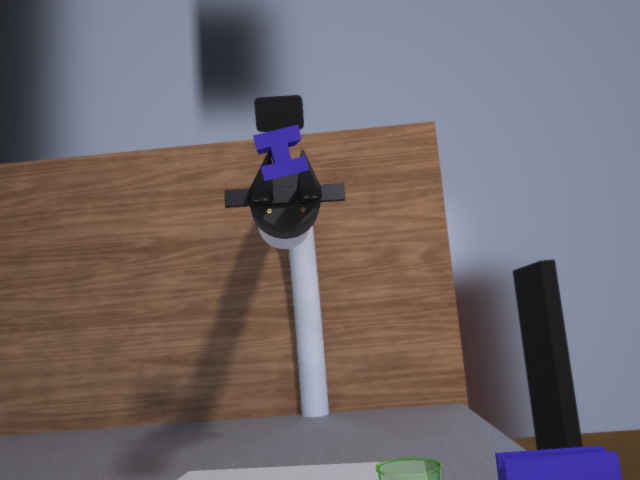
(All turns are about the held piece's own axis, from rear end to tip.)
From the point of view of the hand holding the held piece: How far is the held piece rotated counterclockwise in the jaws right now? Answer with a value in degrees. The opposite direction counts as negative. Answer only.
-10.5
